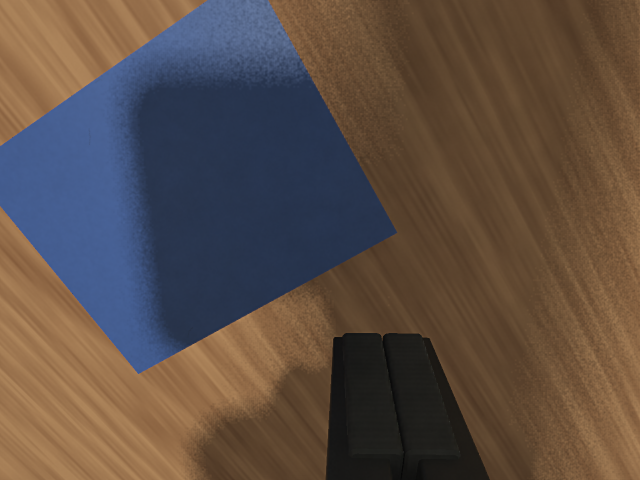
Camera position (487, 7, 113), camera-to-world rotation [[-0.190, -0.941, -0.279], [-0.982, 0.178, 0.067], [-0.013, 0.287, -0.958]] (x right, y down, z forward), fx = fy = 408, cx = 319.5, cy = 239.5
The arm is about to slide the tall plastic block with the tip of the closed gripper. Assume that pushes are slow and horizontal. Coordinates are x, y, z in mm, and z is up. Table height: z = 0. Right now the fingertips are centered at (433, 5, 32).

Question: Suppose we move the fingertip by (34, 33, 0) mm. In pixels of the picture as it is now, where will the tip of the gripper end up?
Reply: (199, 246)

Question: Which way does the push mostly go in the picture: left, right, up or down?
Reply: left

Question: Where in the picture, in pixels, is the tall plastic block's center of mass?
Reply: (236, 170)

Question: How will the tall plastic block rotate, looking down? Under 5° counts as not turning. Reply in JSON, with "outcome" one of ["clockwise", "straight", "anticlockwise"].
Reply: {"outcome": "clockwise"}
